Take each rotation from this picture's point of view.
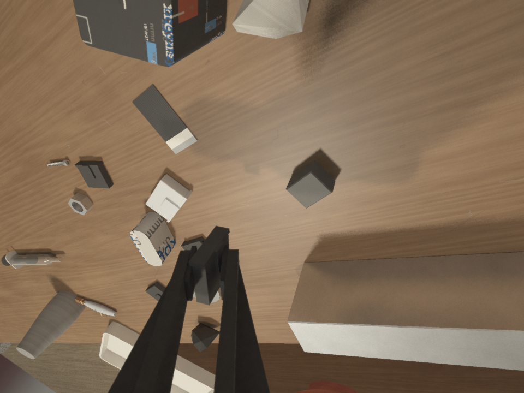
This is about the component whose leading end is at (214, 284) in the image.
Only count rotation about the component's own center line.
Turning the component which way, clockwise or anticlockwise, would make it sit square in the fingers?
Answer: Anticlockwise

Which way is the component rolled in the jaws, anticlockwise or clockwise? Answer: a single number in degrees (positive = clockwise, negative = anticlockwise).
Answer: 20
